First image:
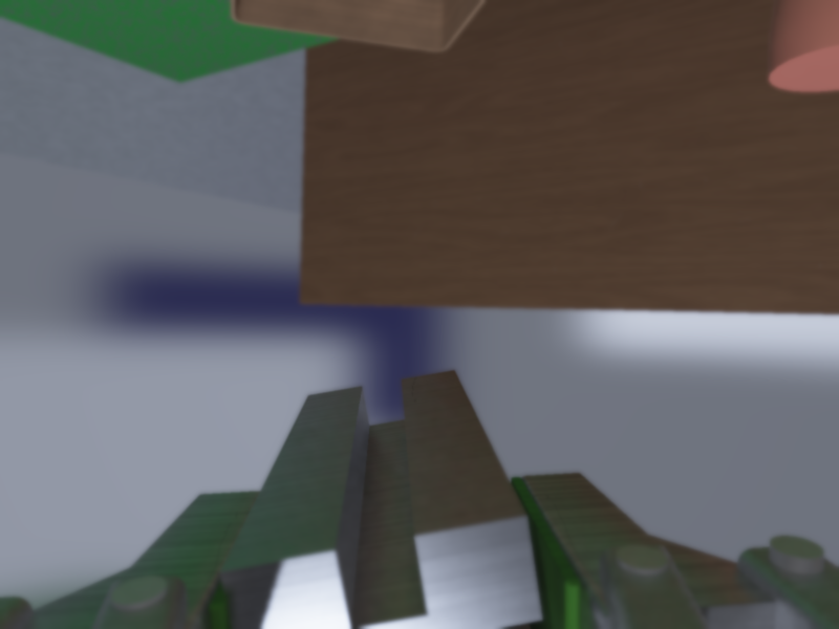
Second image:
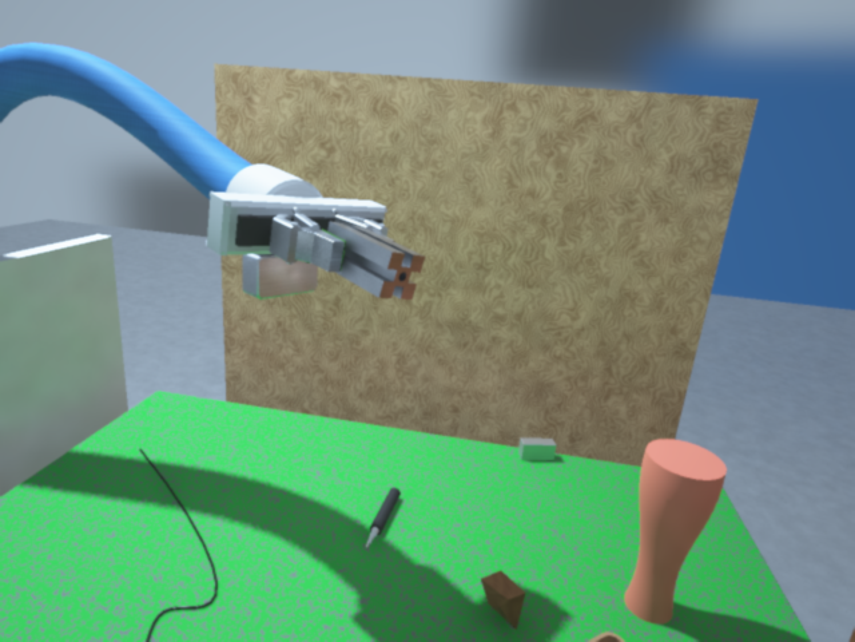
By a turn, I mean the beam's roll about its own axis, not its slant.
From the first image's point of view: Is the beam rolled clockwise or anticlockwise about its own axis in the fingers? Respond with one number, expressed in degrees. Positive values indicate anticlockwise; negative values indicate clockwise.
7.4

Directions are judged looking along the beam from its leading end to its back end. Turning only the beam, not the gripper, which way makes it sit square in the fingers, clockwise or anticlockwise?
anticlockwise
